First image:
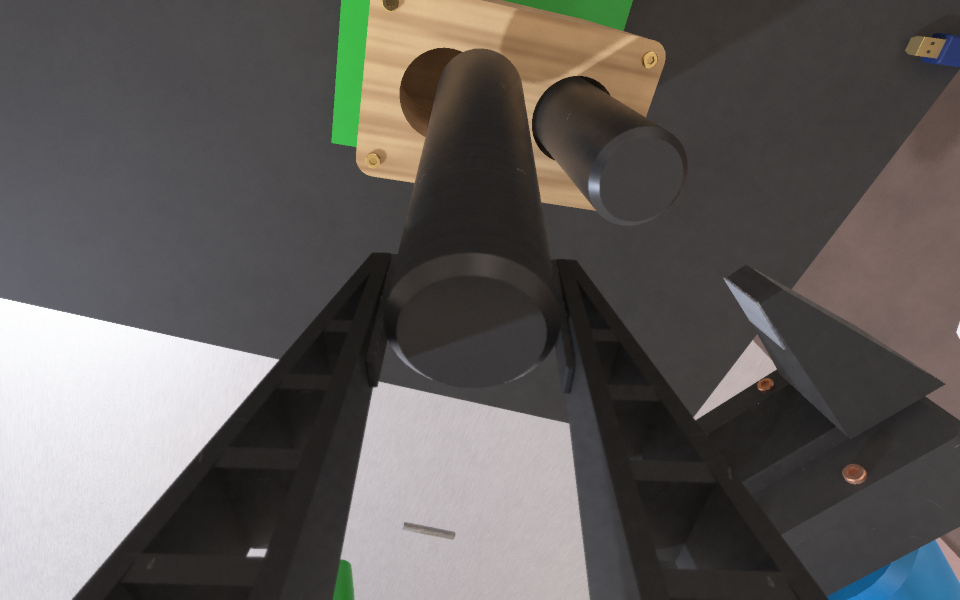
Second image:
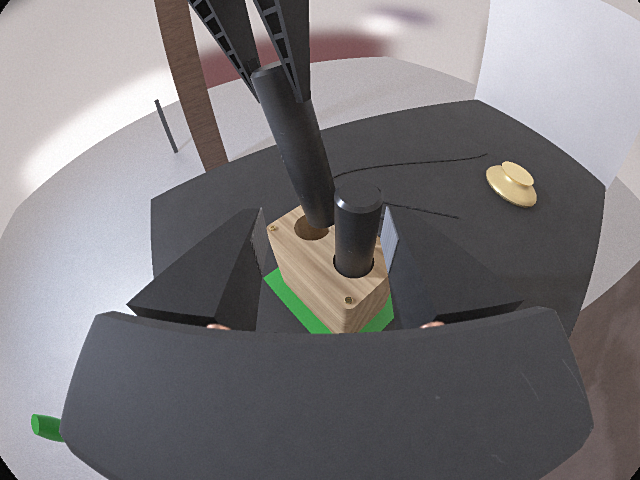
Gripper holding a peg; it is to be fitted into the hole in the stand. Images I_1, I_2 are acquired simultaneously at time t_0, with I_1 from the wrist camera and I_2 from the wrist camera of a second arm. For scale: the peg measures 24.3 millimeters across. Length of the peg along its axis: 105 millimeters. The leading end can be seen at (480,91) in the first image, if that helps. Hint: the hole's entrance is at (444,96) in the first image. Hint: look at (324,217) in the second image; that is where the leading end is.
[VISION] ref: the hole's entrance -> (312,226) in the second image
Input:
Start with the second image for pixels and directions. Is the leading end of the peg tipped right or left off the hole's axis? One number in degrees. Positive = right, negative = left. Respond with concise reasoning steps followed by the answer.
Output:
Leading end at (324,217)
50 mm back along its center line: (305,157)
If it were straight, that would be at (320,155)
The difference has a component of 15.9 px left
At about 1.79 px/mm, that's 15.9 / 1.79 = 8.9 mm
Its back end leans asin(8.9 / 50) = 10° that way, so its leading end points right
Final answer: 10
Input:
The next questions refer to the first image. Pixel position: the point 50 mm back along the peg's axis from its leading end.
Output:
(477,165)
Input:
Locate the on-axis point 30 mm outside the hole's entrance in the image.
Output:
(453,120)
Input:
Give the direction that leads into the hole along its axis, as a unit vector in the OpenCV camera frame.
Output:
[-0.13, -0.52, 0.84]
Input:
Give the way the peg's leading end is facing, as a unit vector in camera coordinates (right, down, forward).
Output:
[0.01, -0.62, 0.79]
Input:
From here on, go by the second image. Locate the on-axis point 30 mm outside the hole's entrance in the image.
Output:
(308,195)
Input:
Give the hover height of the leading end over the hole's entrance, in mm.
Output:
12.1 mm
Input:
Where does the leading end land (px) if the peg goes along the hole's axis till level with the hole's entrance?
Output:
(325,228)
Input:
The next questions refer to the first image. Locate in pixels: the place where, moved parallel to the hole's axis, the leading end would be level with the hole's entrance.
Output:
(475,84)
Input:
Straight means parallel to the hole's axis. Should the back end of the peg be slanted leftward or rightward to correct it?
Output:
It should be slanted rightward.
